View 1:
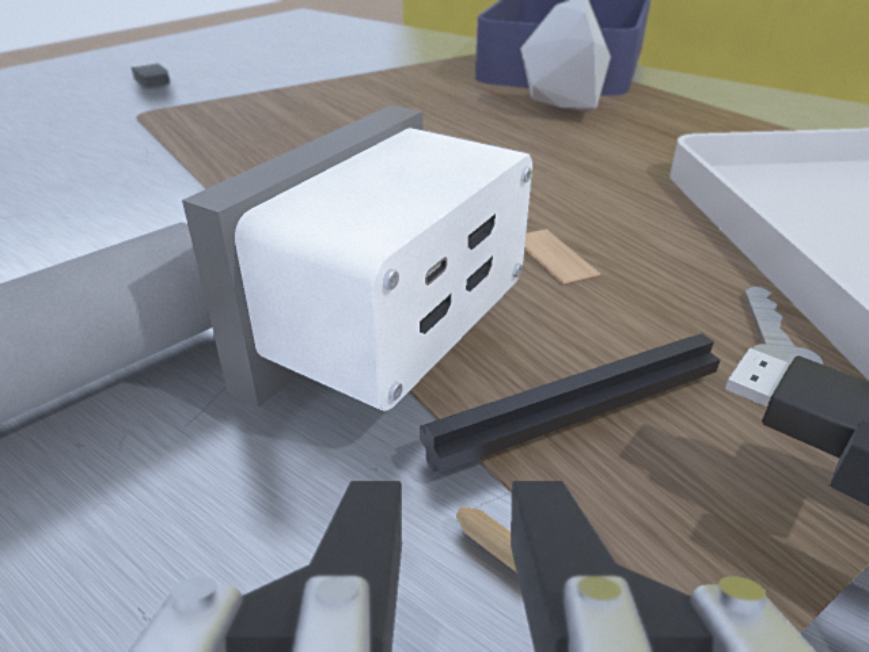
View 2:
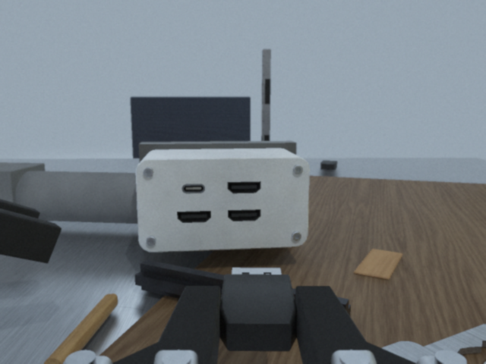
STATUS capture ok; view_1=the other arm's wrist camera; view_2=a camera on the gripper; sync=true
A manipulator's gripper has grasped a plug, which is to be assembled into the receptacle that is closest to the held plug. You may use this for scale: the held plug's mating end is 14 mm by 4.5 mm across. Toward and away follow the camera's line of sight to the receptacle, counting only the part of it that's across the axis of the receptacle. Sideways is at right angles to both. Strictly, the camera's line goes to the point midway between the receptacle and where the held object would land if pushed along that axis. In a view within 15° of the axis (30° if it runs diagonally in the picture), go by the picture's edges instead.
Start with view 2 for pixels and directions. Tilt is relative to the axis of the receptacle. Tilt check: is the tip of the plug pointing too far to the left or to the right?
right

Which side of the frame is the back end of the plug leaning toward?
Left
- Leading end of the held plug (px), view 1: [736, 370]
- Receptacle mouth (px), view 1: [479, 275]
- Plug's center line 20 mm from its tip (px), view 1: [834, 411]
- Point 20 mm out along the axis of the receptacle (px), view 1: [548, 297]
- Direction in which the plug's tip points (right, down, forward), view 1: [-0.78, -0.38, 0.50]
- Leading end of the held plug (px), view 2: [256, 274]
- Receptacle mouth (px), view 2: [244, 215]
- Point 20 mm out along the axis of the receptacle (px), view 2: [250, 228]
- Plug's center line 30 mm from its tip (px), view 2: [258, 326]
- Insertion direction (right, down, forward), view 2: [-0.11, -0.18, 0.98]
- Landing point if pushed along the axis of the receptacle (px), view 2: [234, 217]
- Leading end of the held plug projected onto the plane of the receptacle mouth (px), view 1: [471, 284]

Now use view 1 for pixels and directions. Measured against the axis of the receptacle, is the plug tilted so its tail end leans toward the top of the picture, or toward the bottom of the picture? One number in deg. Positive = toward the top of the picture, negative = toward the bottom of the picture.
-4
